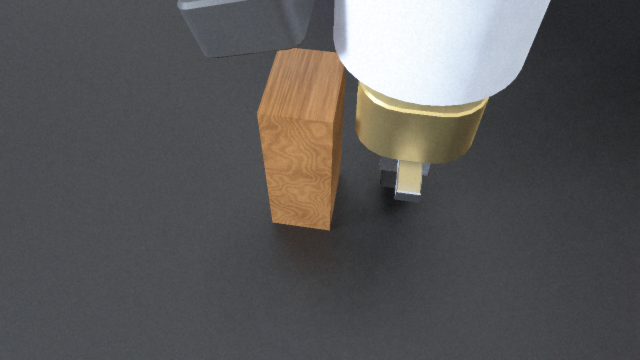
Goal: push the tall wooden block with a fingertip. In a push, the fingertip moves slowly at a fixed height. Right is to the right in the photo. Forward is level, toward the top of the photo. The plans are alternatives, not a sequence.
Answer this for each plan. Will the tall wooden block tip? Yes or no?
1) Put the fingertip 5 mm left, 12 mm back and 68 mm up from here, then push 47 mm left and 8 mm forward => Yes
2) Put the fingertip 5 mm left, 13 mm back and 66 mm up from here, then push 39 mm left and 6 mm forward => Yes
